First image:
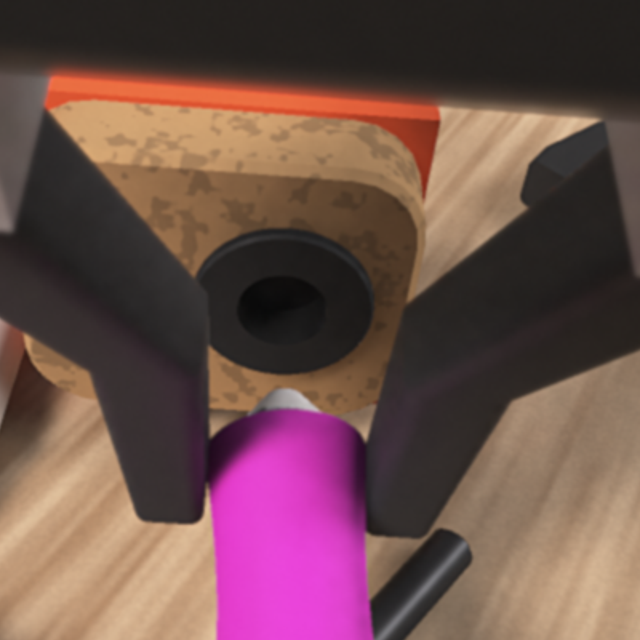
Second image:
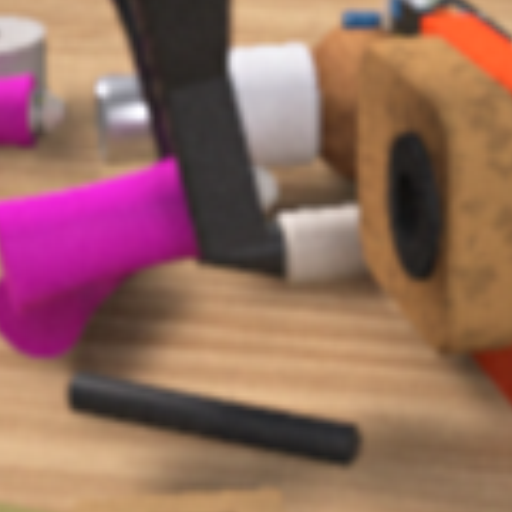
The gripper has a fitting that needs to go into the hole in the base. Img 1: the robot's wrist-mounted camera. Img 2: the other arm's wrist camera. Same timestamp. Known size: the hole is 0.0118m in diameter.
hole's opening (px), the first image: (282, 311)
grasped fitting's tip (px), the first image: (283, 400)
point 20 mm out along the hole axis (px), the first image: (277, 425)
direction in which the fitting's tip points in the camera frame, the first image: [-0.04, -0.81, 0.59]
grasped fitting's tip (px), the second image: (272, 185)
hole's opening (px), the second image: (406, 207)
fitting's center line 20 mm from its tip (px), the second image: (147, 219)
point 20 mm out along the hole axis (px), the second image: (282, 219)
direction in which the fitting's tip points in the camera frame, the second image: [0.91, -0.28, 0.30]
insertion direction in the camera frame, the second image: [0.95, -0.13, 0.30]
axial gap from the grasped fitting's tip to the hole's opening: 21.5 mm
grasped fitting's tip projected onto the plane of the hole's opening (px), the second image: (407, 173)
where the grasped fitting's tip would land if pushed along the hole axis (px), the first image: (287, 276)

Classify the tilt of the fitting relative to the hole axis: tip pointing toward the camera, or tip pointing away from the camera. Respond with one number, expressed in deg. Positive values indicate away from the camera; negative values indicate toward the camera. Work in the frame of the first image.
-8

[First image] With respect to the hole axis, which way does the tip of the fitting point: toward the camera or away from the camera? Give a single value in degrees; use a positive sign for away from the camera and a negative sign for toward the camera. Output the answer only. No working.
-8

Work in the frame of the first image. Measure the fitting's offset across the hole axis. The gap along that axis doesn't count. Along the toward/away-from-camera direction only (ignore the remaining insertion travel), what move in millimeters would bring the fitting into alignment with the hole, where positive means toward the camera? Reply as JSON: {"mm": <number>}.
{"mm": -5.8}

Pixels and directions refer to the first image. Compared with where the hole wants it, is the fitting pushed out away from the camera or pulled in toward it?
Pulled in

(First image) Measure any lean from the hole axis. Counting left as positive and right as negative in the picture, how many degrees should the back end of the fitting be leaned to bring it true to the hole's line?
4°
